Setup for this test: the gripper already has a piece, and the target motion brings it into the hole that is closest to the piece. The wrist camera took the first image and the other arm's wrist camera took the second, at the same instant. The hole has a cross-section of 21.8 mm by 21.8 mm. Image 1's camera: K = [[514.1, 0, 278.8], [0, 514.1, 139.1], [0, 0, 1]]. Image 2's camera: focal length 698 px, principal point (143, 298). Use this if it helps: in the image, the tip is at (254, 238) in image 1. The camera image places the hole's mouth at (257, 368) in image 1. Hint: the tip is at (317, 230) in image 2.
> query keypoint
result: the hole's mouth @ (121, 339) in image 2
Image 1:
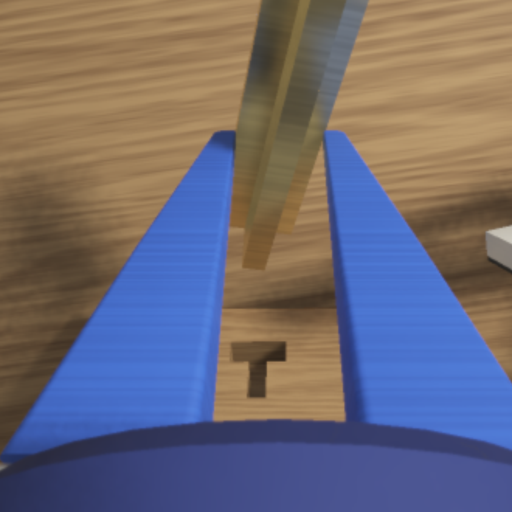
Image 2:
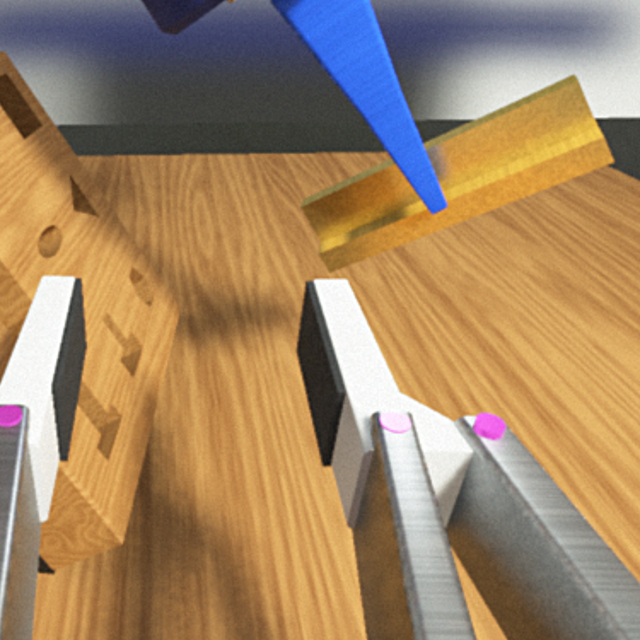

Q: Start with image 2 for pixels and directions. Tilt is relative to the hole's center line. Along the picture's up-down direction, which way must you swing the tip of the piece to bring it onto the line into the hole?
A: Downward
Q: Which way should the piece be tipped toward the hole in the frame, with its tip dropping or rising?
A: dropping
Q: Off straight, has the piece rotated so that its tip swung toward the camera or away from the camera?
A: Away from the camera
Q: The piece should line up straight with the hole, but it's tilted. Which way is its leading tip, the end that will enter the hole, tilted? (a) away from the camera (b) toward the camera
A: a
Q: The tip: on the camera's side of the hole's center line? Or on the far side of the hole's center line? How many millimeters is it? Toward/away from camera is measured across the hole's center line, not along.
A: 2.9 mm to the camera's side
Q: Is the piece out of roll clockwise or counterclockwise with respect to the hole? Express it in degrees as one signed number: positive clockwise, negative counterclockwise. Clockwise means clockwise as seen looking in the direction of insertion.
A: 0.0
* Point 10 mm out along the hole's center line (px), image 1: (256, 354)
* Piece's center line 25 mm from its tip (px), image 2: (394, 197)
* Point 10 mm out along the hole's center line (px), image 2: (144, 327)
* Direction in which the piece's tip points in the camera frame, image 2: [-0.77, 0.34, 0.54]
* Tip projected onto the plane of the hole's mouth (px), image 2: (115, 335)
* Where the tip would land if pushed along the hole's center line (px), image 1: (262, 376)
